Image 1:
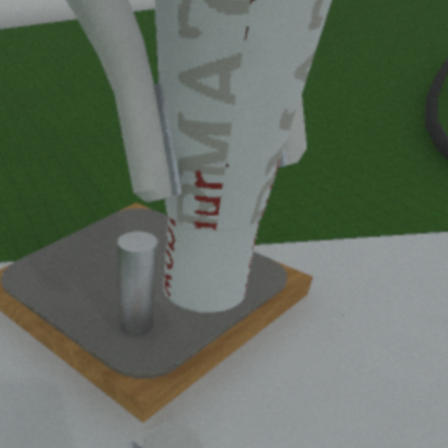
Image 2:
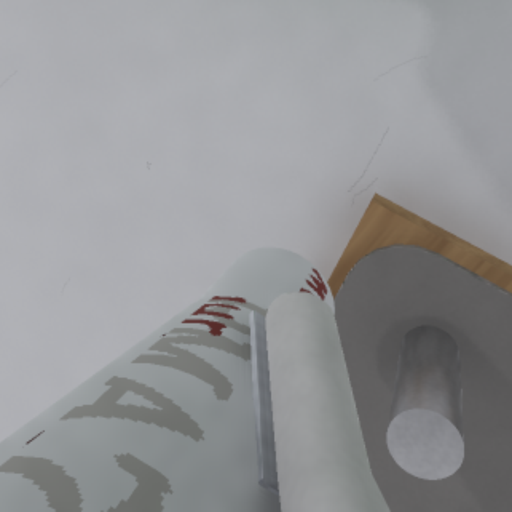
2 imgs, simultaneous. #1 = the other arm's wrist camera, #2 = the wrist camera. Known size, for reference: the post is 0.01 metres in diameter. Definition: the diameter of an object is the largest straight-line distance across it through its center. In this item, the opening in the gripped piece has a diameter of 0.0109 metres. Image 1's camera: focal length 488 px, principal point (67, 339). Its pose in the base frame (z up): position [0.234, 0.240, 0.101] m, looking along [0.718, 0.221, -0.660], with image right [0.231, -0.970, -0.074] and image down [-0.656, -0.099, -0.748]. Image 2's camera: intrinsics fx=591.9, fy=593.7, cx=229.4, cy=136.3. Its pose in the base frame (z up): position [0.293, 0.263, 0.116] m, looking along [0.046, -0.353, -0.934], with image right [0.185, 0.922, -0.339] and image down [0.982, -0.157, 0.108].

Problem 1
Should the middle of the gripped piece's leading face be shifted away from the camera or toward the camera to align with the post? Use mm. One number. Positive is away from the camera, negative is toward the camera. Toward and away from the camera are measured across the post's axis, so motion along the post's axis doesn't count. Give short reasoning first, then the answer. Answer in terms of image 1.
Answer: Image 1: leading end at (203, 290), post at (137, 241)
Image 2: leading end at (275, 303), post at (424, 444)
Let g be the gap along the axis, d the offset away from image 1's camera, and s the offset to the right in image 1
s ≈ 15.8 mm
In image 1 it looks -10.2 mm out along the axis: 0.86 g + 0.5 d - 0.04 s = -10.2
In image 2 it looks -13.7 mm out along the axis: 0.54 g + 0.82 d + 0.21 s = -13.7
Solving: g = 1.5 mm, d = -21.8 mm
So: 21.8

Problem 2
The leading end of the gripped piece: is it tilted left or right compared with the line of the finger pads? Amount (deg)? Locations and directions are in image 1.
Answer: Left, 1 degree

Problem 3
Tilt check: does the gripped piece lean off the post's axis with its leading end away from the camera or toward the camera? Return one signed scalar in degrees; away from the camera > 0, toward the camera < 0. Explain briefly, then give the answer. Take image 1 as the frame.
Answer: If it were straight, the gripped piece would be seen about 55° from end-on
It's seen about 57° from end-on
Its back end leans 57 - 55 = 2° away from the camera, so its leading end points toward the camera
So: -2
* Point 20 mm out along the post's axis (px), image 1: (139, 163)
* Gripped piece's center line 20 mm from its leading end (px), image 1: (214, 200)
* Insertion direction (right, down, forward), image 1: [0.07, 0.75, 0.66]
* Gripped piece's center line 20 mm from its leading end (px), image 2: (229, 379)
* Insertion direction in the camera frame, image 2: [0.34, -0.11, 0.93]
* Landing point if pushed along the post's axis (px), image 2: (278, 299)
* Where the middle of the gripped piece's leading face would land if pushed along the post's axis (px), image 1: (202, 296)
